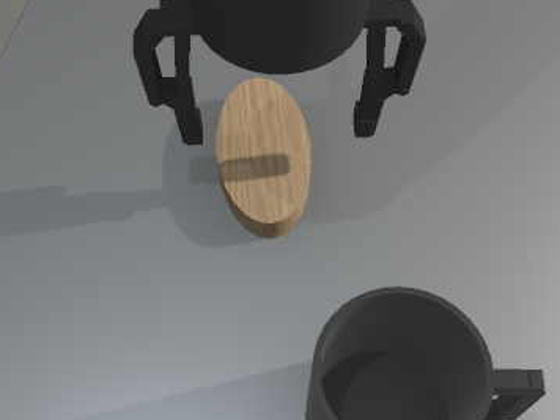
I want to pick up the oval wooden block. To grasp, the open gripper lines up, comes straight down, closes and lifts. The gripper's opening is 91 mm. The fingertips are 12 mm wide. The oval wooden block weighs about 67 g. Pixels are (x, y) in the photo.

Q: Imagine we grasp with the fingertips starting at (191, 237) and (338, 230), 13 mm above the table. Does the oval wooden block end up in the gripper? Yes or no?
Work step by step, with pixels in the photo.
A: Way in: clear.
The fingers overlap it by 9 mm from their tips.
They meet a corner or a slope.
That's too steep for friction to hold.
Answer: No
